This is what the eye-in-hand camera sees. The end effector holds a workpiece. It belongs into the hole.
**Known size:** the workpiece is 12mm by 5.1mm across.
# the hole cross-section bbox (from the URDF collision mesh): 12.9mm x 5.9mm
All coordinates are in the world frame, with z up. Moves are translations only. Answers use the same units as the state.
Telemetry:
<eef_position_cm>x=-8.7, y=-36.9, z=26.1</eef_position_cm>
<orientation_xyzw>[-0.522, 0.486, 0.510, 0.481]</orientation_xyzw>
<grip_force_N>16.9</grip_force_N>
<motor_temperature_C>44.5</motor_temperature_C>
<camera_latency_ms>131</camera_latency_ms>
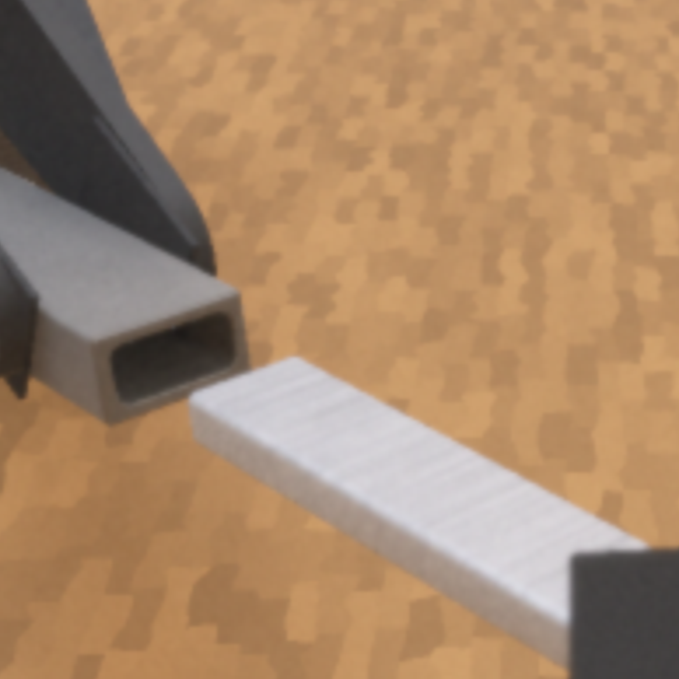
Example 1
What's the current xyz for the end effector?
x=-8.7, y=-36.9, z=26.1
